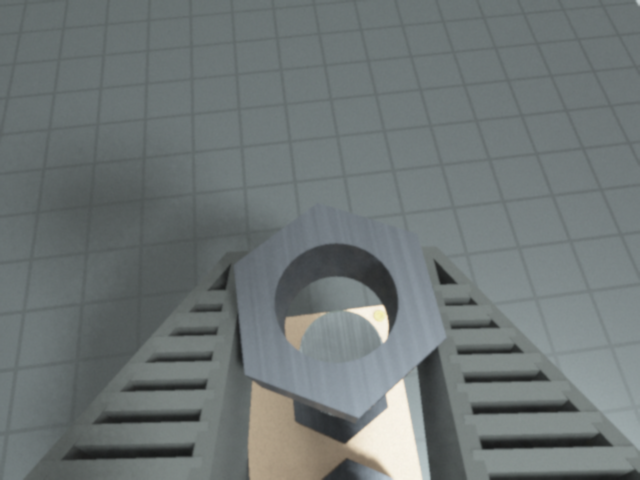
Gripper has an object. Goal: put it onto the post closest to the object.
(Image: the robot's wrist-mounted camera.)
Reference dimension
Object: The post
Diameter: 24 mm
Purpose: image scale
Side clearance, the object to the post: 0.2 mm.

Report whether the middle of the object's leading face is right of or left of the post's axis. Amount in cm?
left, 0.17 cm

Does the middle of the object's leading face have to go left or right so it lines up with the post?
right

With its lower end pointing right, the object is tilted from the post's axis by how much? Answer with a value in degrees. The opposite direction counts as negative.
1

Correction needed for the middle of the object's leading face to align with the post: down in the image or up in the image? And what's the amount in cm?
down, 0.27 cm
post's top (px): (342, 350)
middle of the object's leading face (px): (336, 325)
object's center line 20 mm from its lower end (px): (336, 300)
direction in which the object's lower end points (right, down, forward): [0.01, 0.40, 0.92]
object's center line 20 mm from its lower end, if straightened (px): (337, 299)
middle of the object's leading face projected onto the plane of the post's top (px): (335, 340)
